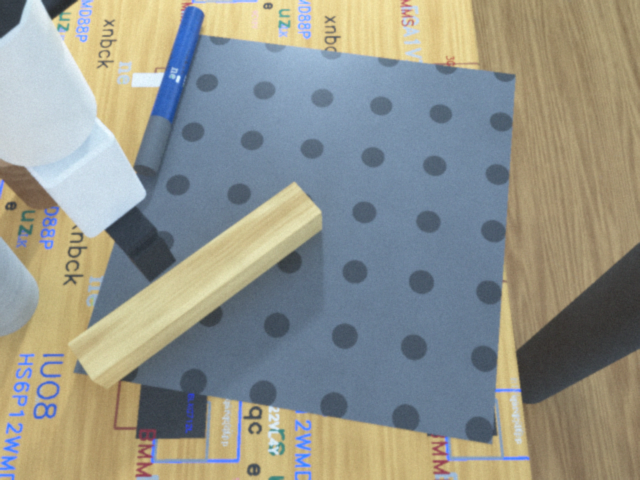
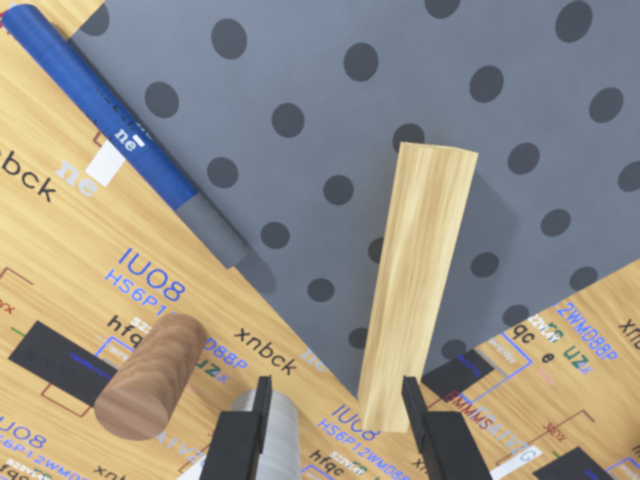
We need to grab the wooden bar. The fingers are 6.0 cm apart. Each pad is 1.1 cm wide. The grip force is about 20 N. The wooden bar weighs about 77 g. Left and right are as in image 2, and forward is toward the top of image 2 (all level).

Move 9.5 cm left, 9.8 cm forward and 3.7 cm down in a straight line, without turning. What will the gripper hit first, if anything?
Nothing
